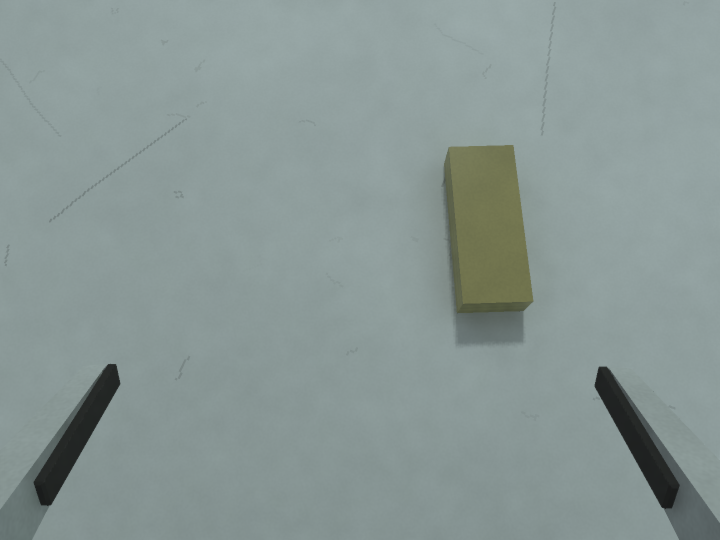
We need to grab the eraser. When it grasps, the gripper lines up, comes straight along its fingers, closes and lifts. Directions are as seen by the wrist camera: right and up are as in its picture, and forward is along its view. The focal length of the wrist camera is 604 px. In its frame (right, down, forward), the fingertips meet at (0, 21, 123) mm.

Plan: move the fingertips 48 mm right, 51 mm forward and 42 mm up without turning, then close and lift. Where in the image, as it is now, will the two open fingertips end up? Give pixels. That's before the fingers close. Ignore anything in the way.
(356, 195) and (692, 197)

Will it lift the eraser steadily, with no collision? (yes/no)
no

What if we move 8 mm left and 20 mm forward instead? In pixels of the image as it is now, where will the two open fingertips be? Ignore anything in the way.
(119, 358) and (530, 360)

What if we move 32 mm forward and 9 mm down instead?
(169, 387) and (546, 389)

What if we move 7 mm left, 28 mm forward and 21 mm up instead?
(134, 268) and (523, 270)
